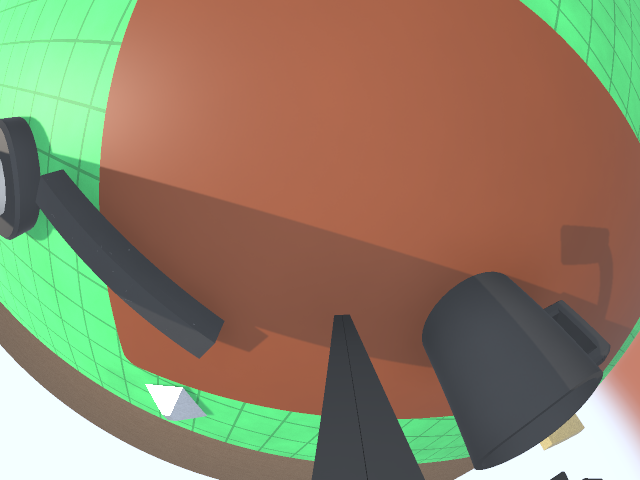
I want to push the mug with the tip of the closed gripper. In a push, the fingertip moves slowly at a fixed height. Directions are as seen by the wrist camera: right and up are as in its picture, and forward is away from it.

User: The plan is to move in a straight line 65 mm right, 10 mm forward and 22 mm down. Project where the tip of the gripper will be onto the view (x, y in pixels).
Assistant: [451, 344]

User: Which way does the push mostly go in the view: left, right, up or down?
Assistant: right

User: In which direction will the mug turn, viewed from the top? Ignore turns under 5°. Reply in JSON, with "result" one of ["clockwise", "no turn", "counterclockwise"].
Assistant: {"result": "counterclockwise"}

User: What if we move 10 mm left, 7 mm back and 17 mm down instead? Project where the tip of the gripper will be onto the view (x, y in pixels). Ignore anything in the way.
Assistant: [320, 360]

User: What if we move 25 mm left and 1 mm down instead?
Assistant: [288, 322]
